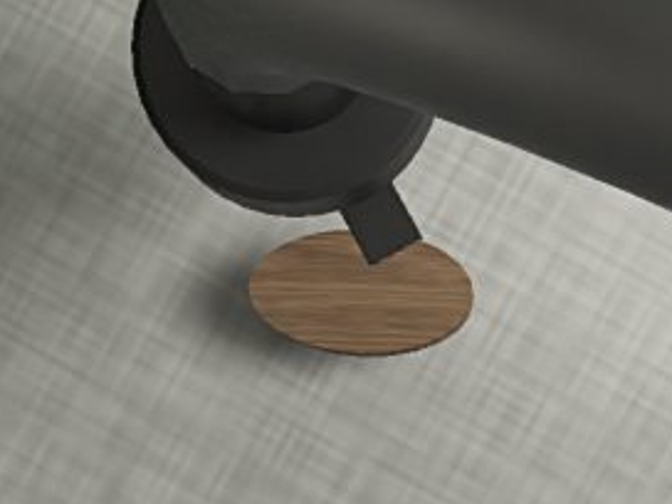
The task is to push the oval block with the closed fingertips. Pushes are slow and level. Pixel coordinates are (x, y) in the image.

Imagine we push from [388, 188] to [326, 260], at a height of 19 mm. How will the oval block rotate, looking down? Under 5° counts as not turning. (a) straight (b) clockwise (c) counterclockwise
c
